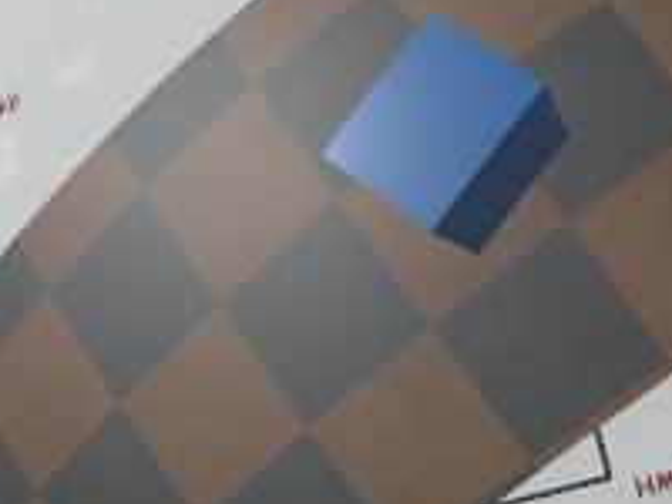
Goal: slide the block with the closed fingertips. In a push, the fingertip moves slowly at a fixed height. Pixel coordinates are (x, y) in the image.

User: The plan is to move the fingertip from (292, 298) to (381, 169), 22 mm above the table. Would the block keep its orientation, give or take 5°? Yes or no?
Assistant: No
